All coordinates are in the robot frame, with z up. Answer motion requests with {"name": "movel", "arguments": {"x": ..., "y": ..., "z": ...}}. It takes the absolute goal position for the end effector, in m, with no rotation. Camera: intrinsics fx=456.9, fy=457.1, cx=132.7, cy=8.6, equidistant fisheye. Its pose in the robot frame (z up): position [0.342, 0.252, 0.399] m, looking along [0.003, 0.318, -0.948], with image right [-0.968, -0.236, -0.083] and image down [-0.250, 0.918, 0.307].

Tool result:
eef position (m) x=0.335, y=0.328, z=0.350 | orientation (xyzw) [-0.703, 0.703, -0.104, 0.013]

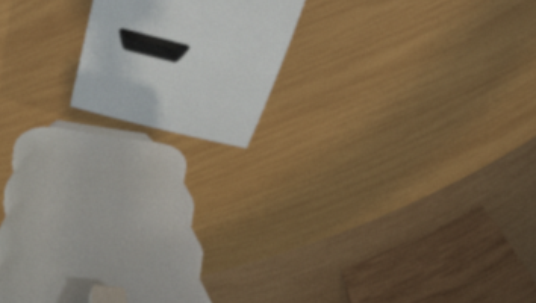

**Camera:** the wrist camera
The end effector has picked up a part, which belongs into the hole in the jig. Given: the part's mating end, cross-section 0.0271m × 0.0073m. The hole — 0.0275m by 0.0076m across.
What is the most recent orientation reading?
[-0.703, 0.703, -0.104, 0.013]
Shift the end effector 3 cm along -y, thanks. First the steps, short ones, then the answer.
Now at x=0.335, y=0.328, z=0.350
Move by x=0.000, y=-0.030, z=0.000
x: 0.335 + 0.000 = 0.335
y: 0.328 - 0.030 = 0.298
z: 0.350 + 0.000 = 0.350
Final answer: {"name": "movel", "arguments": {"x": 0.335, "y": 0.298, "z": 0.350}}
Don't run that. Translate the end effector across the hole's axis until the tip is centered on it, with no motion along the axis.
{"name": "movel", "arguments": {"x": 0.324, "y": 0.327, "z": 0.350}}
